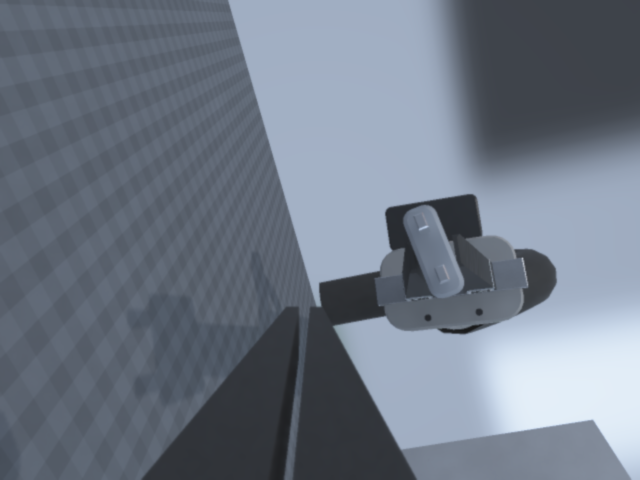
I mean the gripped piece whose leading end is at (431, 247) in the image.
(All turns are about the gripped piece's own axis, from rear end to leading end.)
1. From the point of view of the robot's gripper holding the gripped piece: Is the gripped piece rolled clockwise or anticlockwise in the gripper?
Clockwise
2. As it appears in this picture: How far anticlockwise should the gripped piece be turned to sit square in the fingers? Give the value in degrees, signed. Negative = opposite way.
-13
